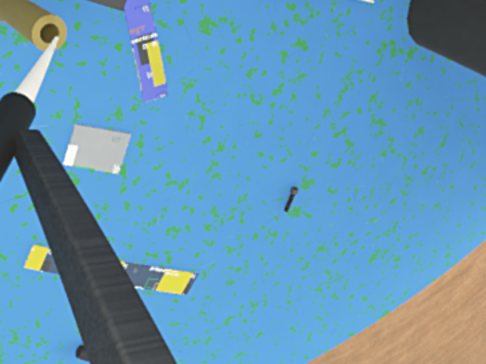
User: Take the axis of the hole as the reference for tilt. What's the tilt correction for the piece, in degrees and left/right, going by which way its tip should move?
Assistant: 31° left

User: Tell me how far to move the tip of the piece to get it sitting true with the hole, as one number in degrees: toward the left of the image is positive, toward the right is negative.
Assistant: 31°

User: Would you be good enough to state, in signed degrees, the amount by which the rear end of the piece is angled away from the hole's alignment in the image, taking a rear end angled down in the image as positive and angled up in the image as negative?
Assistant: +13°

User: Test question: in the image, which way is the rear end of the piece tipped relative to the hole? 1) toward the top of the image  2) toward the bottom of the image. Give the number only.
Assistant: 2
